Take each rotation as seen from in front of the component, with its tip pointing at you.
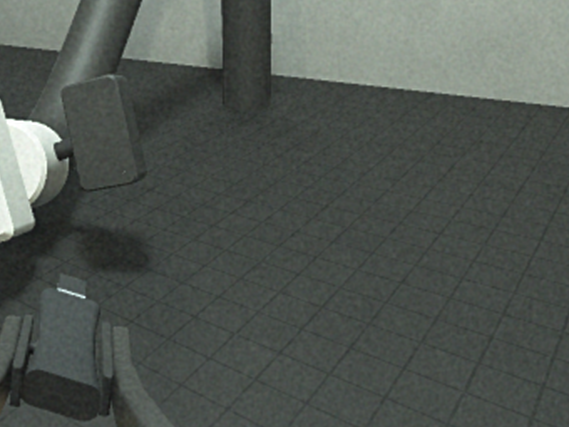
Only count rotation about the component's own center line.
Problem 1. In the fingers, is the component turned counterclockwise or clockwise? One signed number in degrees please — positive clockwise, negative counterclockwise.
-12
